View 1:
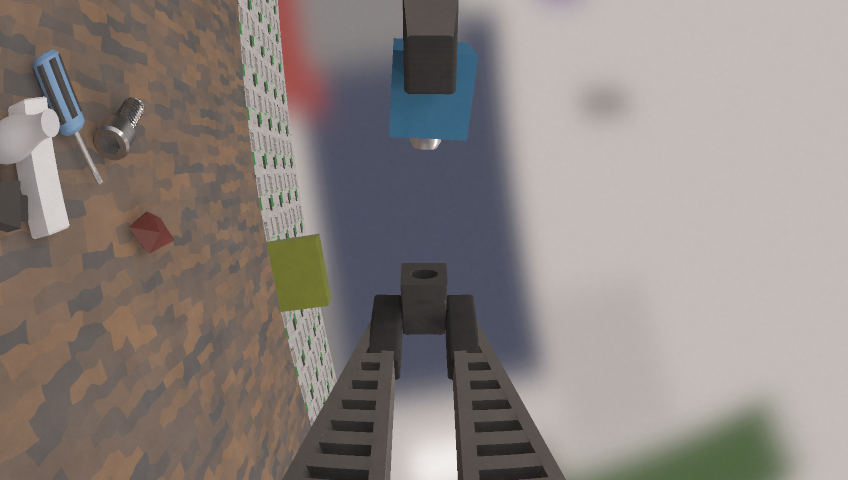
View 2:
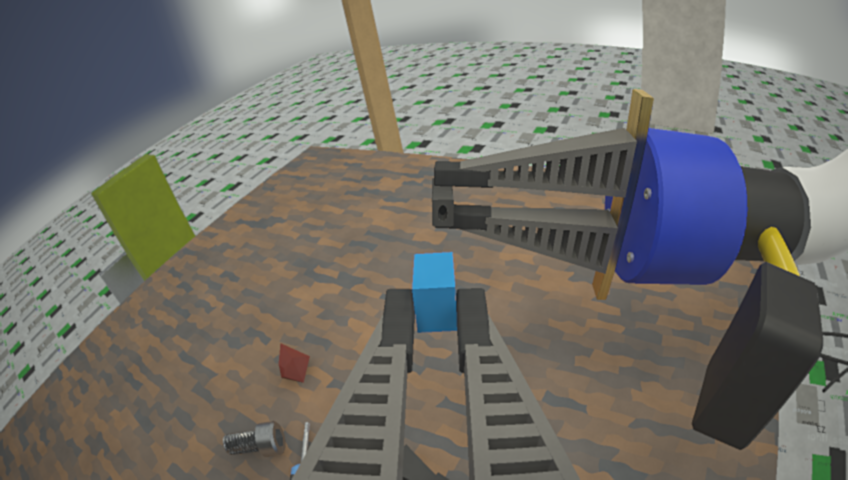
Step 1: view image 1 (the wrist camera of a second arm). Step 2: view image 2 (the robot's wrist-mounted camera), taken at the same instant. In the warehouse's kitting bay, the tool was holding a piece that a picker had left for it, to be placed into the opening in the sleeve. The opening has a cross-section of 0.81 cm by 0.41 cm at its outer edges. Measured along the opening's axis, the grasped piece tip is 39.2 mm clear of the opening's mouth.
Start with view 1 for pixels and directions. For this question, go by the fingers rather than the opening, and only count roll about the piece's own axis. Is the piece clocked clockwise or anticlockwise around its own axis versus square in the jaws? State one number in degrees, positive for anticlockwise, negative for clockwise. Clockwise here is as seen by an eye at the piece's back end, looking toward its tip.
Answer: 3
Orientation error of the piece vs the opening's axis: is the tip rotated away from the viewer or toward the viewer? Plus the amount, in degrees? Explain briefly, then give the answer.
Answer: If it were straight, the piece would be seen about 64° from end-on
It's seen about 64° from end-on
Its back end leans 64 - 64 = 0°
Answer: 0°
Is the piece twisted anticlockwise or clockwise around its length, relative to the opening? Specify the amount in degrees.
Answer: anticlockwise, 3°
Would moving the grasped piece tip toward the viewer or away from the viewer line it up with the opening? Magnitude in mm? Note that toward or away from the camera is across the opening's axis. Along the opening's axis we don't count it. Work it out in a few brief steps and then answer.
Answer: View 1: tip at (424, 147), opening at (423, 273)
View 2: tip at (435, 266), opening at (442, 213)
Let g be the gap along the axis, d the offset away from view 1's camera, and s the offset to the right in view 1
s ≈ 0.2 mm
In view 1 it looks 31.3 mm out along the axis: 0.74 g + 0.68 d = 31.3
In view 2 it looks -3.6 mm across the axis (right is positive): -1.0 d + 0.04 s = -3.6
Solving: g = 39.0 mm, d = 3.6 mm
Answer: toward, 3.6 mm
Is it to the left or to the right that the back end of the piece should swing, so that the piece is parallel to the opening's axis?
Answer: left
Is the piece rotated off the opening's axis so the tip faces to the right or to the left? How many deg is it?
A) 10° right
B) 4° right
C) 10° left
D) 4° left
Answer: D
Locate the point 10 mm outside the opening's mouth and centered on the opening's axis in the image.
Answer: (423, 247)
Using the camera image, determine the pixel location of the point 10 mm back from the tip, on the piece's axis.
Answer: (428, 109)
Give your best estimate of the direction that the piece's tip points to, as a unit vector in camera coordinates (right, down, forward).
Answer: [-0.08, 0.78, 0.62]
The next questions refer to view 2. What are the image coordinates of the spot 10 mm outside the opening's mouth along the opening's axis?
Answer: (443, 225)
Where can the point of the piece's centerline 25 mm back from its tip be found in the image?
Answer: (435, 309)
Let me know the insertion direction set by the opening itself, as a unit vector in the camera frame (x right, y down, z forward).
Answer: [0.02, -0.55, 0.83]
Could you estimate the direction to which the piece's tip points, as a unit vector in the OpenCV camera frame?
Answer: [0.02, -0.49, 0.87]
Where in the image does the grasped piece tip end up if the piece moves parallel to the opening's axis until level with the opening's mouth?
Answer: (434, 212)
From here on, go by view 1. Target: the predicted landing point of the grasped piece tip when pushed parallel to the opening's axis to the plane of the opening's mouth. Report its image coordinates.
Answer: (424, 265)
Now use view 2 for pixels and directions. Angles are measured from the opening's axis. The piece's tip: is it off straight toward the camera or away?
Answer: Away, by 4°.
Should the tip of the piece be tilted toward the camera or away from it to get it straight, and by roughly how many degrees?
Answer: Toward the camera, 4°
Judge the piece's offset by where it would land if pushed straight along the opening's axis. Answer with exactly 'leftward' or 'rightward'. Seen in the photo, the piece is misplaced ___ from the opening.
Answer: leftward
